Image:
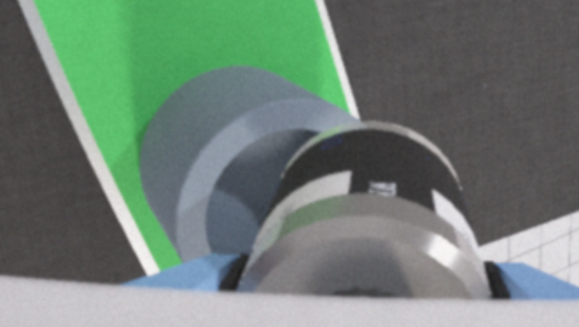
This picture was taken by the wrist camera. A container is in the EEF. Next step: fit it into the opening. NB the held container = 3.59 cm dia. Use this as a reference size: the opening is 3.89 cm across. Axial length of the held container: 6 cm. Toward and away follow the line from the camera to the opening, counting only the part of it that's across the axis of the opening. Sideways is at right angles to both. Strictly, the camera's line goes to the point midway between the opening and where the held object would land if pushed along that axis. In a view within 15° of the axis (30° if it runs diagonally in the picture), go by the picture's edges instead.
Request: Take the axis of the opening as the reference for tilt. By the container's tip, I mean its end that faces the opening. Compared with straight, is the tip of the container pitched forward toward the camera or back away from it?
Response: The tip is pitched back away from the camera.
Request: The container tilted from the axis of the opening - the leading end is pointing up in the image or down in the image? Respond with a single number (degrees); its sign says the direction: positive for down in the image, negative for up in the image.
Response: -20
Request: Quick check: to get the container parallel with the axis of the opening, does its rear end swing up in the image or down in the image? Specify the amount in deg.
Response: 20 deg up
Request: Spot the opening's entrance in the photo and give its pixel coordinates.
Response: (289, 213)
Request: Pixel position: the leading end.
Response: (369, 208)
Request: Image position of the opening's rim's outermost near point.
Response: (227, 163)
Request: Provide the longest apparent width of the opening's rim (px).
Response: 174
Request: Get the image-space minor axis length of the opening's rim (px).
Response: 148
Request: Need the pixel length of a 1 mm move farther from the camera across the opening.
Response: 3.8
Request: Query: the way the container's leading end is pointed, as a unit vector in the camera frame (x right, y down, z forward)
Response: [0.02, -0.32, 0.95]
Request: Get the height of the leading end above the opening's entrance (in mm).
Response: 24
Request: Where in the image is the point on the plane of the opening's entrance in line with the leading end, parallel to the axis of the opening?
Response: (318, 170)
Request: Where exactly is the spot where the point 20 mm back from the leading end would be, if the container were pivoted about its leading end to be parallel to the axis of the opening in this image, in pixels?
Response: (425, 249)
